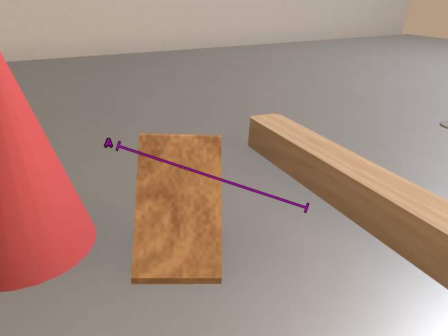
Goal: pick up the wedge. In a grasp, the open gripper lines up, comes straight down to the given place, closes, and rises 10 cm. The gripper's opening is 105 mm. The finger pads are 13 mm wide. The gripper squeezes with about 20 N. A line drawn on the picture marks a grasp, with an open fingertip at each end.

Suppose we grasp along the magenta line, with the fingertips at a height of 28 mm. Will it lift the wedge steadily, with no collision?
No
